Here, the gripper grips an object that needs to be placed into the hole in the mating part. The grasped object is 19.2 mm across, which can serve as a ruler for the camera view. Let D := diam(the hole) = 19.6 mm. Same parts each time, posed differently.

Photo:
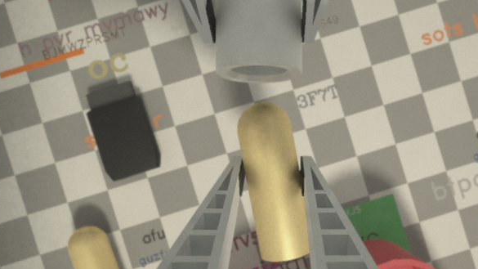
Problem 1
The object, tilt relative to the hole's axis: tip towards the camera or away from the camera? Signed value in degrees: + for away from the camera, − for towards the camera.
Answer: -5
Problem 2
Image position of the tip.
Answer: (259, 102)
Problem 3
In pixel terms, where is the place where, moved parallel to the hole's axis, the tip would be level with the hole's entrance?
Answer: (259, 75)

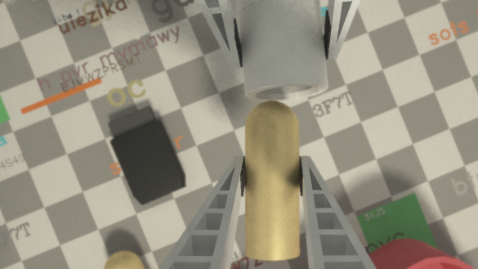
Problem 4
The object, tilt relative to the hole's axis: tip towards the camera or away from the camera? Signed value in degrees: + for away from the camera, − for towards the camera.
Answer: 0
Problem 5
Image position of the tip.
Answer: (272, 101)
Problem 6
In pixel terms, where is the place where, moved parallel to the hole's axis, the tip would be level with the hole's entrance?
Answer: (271, 94)

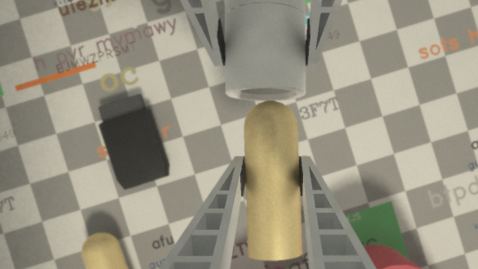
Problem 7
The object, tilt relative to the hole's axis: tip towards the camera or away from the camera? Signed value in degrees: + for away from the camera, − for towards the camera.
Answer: 0
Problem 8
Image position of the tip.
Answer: (269, 101)
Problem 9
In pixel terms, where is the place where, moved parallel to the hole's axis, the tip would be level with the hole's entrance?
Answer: (269, 91)

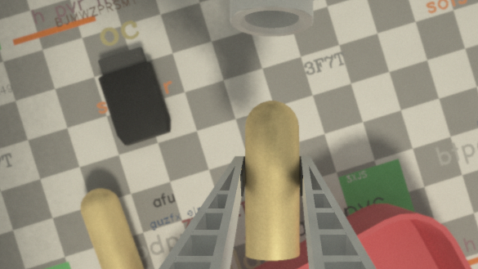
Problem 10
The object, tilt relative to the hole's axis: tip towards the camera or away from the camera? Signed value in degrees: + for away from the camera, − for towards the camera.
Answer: 0
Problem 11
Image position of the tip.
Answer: (272, 101)
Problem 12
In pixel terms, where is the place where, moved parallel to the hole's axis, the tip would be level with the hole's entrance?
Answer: (271, 23)

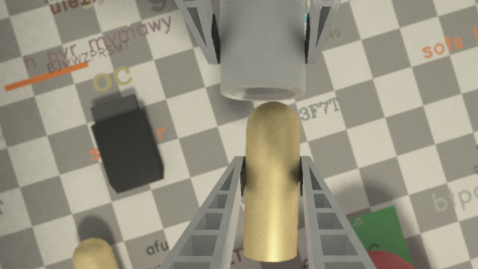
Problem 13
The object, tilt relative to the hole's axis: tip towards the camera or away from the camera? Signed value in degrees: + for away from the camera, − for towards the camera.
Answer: -5
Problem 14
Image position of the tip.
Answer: (274, 101)
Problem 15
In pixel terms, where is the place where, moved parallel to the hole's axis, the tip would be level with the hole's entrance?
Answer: (274, 94)

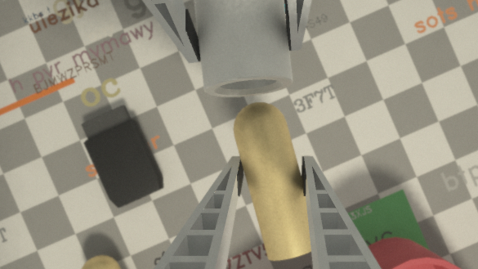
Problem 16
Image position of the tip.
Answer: (253, 103)
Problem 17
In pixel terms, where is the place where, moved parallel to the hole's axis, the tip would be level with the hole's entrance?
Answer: (252, 92)

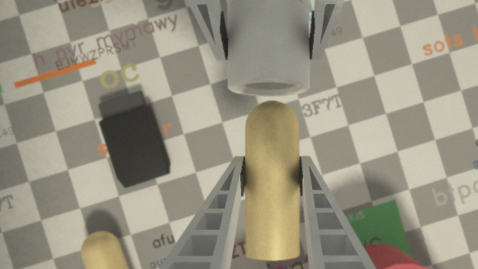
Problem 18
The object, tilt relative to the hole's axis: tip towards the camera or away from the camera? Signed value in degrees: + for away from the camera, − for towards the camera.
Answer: 0
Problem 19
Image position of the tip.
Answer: (272, 101)
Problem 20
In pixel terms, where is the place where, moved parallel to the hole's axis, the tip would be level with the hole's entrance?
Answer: (272, 87)
